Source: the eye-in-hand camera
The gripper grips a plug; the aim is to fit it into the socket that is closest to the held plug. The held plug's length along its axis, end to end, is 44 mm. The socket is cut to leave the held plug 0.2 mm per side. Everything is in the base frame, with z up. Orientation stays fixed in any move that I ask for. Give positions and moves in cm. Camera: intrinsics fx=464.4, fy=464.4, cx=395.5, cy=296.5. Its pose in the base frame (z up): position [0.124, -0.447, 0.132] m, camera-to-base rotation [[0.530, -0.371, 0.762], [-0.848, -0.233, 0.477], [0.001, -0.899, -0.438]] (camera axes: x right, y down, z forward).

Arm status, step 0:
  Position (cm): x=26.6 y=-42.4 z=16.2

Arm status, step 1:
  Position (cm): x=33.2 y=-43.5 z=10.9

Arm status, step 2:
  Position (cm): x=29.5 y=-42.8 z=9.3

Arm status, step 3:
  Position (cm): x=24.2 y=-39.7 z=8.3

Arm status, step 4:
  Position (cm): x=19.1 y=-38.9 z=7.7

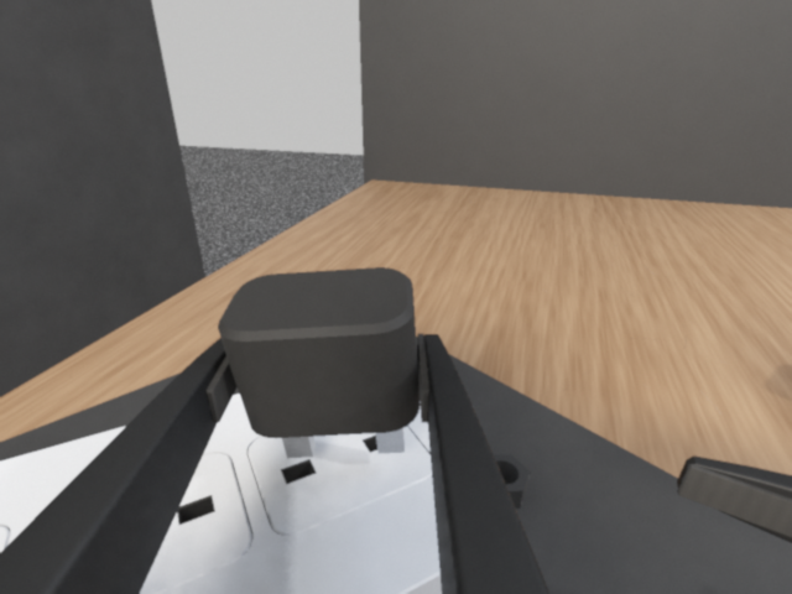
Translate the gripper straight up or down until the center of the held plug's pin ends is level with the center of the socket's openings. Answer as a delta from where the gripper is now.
x=0.0 y=0.0 z=-0.6
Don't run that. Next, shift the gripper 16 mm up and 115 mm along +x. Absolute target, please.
x=30.6 y=-38.9 z=9.3
